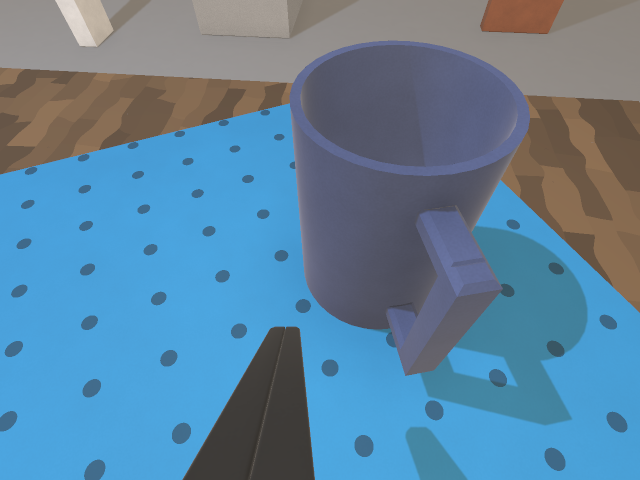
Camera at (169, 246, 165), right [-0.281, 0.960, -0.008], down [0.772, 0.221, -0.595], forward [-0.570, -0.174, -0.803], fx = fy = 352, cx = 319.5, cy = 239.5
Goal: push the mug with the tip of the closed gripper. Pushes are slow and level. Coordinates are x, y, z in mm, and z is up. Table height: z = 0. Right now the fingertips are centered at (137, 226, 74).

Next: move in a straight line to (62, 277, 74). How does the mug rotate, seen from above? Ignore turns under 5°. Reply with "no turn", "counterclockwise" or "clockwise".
counterclockwise

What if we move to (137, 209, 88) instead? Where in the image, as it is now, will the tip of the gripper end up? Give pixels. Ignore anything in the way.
(215, 293)

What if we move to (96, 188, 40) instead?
(240, 251)

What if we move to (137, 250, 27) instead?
(357, 400)

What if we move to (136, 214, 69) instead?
(248, 324)
